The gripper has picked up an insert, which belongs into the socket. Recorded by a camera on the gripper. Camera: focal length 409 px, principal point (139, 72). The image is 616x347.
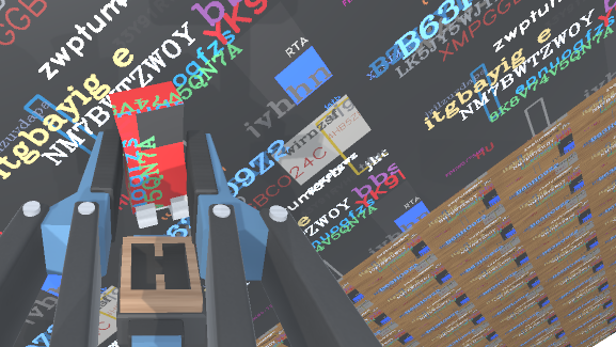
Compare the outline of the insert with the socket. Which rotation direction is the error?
Counterclockwise
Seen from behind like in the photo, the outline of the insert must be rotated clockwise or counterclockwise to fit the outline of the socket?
clockwise
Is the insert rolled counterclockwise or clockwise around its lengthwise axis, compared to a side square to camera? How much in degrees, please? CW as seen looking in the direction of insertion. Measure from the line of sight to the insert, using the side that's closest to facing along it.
counterclockwise, 7.4 degrees
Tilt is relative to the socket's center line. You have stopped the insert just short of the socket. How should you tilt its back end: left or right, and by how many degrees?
Right, 6.6°
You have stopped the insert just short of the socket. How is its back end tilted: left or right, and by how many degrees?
Left, 6.6°
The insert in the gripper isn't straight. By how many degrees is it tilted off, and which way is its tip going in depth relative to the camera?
6.0°, tip away from the camera
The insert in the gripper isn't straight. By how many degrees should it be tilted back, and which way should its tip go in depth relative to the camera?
6.0°, tip toward the camera
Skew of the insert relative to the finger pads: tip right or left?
right
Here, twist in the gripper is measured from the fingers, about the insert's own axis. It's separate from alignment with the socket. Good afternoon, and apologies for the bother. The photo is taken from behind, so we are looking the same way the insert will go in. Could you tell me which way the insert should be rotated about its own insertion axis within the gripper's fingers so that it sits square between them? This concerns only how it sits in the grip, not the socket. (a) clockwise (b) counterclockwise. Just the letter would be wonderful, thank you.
a
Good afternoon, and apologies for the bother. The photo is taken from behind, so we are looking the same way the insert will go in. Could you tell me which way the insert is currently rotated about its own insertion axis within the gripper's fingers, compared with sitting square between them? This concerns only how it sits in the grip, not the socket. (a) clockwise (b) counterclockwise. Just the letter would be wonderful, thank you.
b
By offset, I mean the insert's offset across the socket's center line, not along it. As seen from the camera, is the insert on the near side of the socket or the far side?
far
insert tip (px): (159, 203)
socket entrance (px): (159, 264)
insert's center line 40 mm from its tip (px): (147, 121)
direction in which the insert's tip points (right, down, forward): [0.13, 0.88, 0.46]
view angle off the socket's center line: 42.7 degrees
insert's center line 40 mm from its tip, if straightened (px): (161, 114)
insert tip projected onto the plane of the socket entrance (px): (158, 254)
